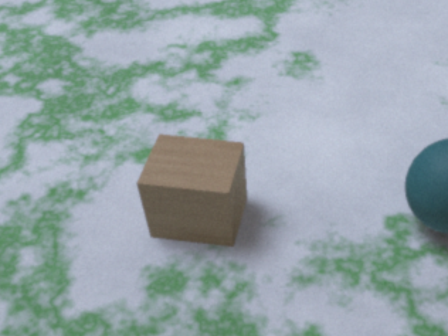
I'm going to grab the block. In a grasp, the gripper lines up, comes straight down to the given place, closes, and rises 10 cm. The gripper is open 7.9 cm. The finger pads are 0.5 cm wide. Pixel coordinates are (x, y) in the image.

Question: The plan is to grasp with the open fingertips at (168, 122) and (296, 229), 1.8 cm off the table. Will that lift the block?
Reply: No
